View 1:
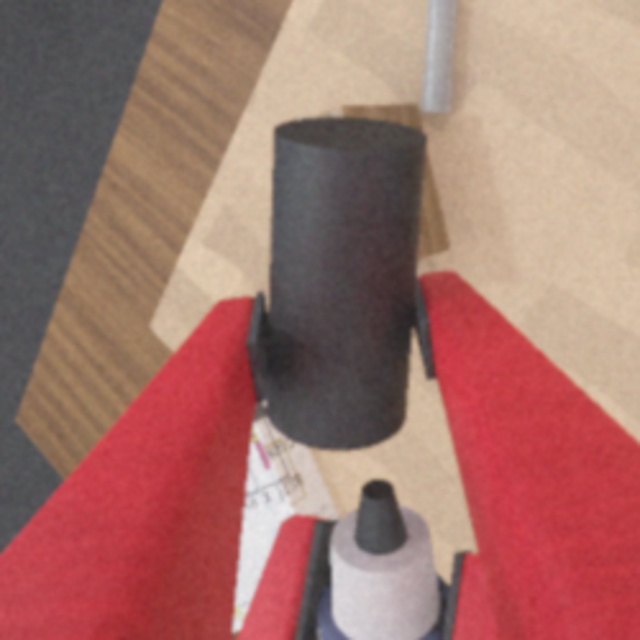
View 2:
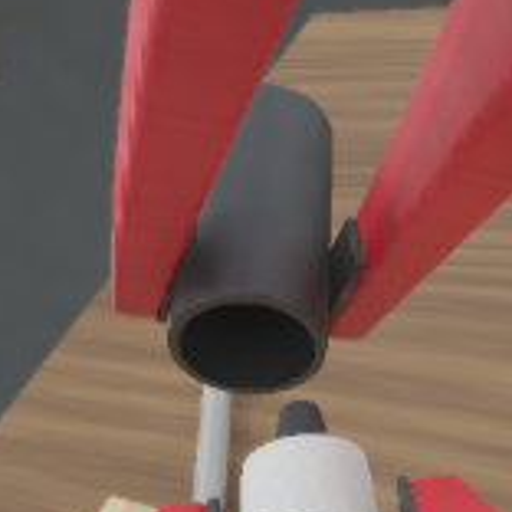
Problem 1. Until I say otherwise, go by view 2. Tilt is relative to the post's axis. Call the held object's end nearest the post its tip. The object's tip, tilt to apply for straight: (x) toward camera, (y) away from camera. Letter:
y

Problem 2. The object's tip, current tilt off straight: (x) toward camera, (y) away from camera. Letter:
x

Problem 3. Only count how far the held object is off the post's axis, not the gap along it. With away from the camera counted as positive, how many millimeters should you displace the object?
-1.3 mm

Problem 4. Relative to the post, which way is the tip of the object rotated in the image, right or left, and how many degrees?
Left, 6.6 degrees

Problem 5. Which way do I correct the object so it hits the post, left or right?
right
